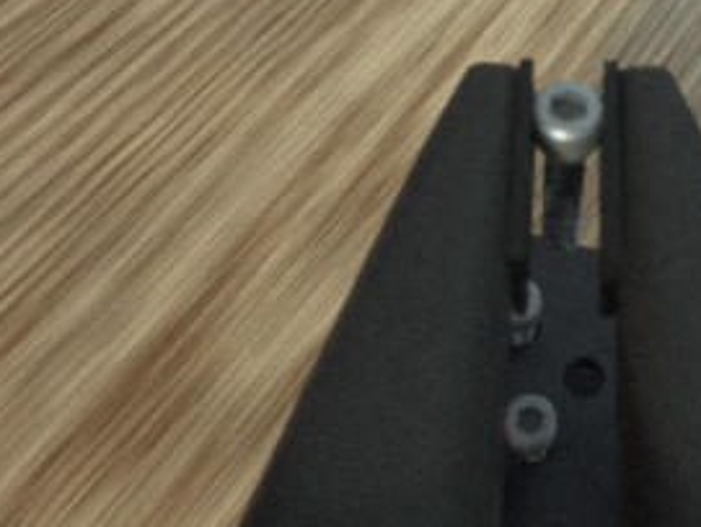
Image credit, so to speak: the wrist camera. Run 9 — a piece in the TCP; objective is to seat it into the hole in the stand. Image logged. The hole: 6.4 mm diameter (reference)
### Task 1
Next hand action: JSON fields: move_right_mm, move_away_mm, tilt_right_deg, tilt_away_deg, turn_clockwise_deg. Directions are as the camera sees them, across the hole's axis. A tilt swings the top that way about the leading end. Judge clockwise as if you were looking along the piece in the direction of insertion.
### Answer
{"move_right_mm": 4.4, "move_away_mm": -5.8, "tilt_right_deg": -2, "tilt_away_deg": 1, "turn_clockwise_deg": 0}
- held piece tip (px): (560, 238)
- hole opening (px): (583, 377)
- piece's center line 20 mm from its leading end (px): (565, 158)
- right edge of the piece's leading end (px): (578, 240)
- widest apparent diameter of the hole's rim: 38 px
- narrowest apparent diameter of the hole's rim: 37 px
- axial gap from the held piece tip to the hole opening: 36.8 mm
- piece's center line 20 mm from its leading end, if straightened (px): (560, 155)
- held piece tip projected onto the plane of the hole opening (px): (558, 342)
